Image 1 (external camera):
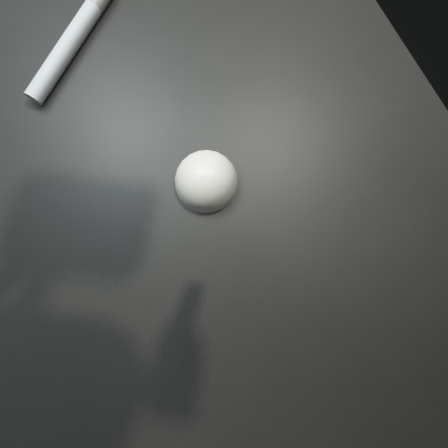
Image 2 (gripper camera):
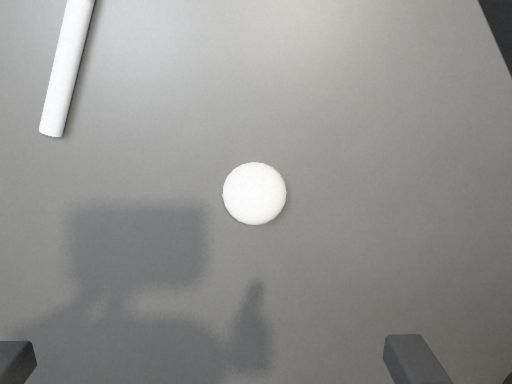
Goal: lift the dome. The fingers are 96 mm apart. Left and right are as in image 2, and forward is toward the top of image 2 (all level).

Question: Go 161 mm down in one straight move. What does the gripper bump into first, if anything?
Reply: Nothing
